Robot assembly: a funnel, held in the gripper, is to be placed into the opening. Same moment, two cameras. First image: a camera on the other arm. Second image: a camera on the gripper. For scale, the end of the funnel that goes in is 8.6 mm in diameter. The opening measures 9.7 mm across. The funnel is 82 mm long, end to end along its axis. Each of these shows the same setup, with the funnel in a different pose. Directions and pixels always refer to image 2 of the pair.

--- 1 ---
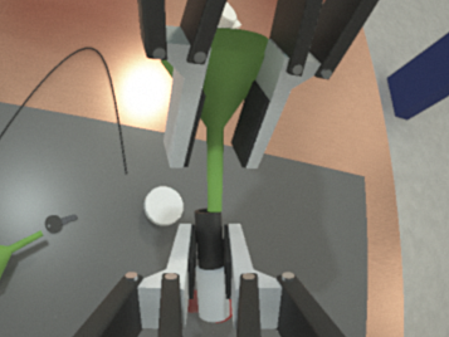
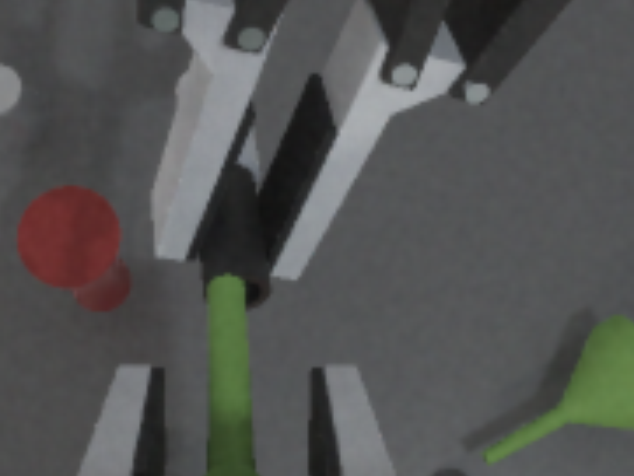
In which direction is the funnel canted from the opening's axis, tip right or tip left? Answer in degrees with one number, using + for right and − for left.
+4.3
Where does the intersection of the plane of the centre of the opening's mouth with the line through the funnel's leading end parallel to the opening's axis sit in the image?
[226, 283]

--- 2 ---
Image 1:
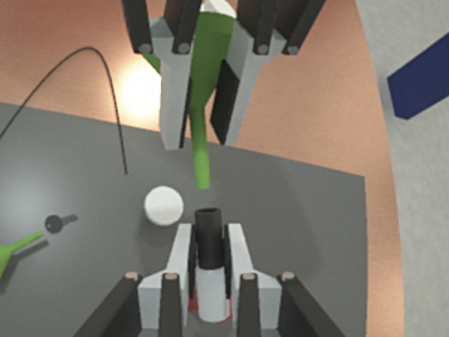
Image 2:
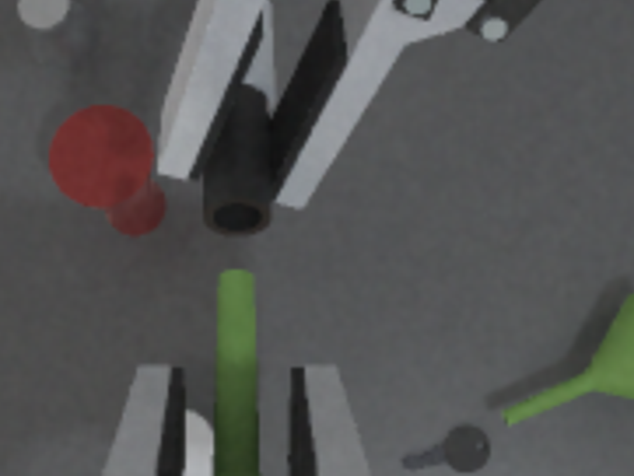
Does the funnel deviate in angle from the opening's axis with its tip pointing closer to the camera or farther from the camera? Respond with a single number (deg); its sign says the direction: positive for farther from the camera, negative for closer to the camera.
-3.9
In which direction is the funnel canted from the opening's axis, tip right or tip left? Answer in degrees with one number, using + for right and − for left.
-0.2
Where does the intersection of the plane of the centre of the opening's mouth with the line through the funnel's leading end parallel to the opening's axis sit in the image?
[235, 231]

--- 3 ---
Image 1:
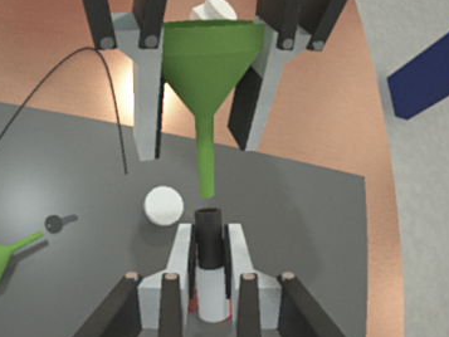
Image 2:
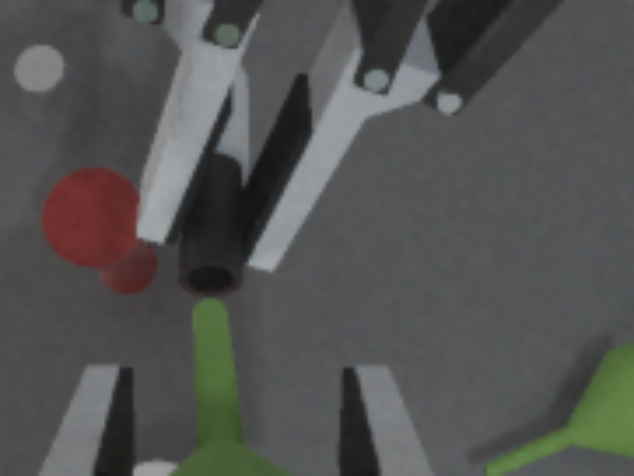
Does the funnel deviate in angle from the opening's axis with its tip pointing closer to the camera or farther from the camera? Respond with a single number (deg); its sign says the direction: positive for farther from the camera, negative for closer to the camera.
+19.2
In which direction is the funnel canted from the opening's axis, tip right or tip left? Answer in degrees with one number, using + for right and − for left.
-3.7
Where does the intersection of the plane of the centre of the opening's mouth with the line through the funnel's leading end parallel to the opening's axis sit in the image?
[210, 279]

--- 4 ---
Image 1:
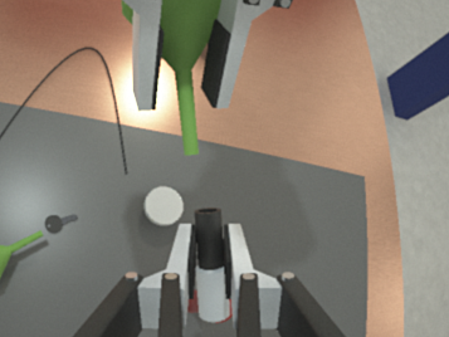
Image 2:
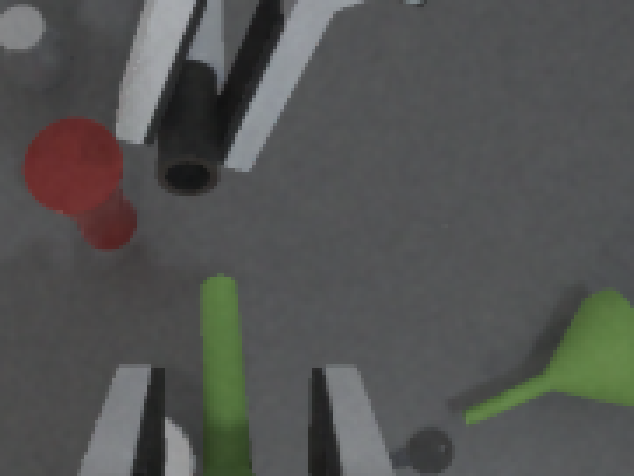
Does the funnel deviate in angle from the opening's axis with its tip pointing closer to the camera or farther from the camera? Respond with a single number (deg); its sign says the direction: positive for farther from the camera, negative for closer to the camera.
+0.1
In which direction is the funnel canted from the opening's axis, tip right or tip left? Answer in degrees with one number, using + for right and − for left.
-1.9
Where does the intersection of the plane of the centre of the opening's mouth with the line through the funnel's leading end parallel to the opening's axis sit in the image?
[217, 174]

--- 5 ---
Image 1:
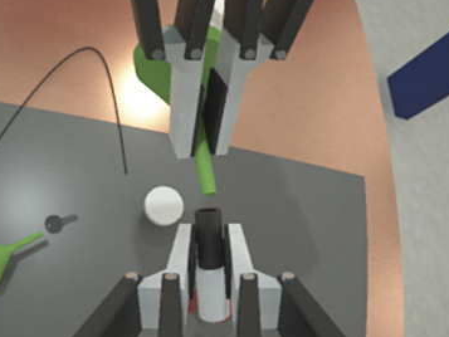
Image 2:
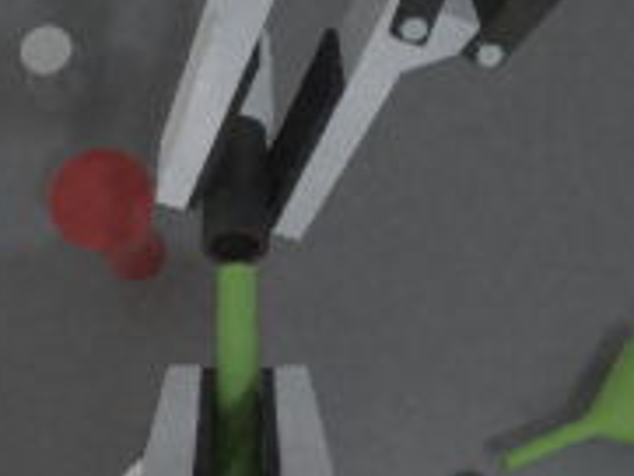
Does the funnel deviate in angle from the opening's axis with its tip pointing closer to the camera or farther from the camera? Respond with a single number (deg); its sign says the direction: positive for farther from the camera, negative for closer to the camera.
-23.5
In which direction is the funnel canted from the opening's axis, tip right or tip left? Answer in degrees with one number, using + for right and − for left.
-0.4
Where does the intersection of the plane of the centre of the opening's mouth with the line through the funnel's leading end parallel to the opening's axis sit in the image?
[236, 229]

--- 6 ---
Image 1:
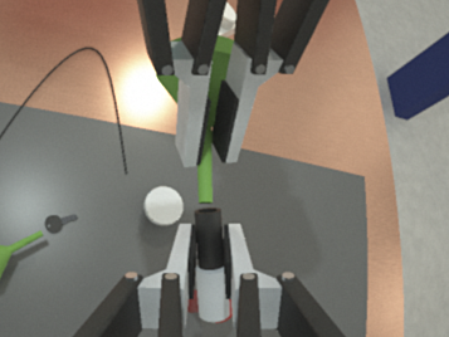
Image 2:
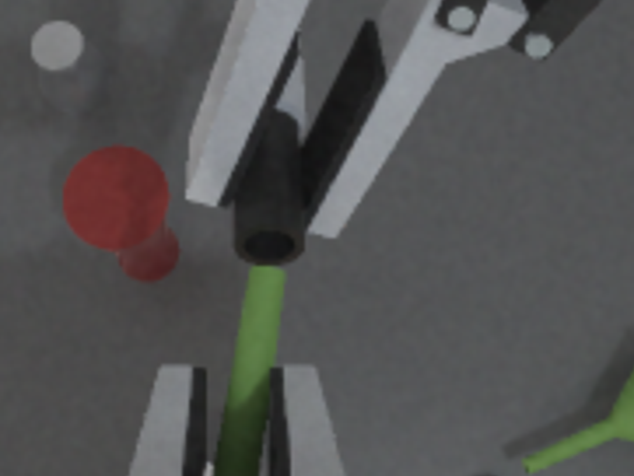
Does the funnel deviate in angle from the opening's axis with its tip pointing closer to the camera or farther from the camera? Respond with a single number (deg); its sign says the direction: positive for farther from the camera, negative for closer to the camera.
-18.5
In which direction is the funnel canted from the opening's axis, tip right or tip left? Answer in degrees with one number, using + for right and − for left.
+9.4
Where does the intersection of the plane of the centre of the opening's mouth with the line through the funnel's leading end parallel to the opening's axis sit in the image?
[267, 257]
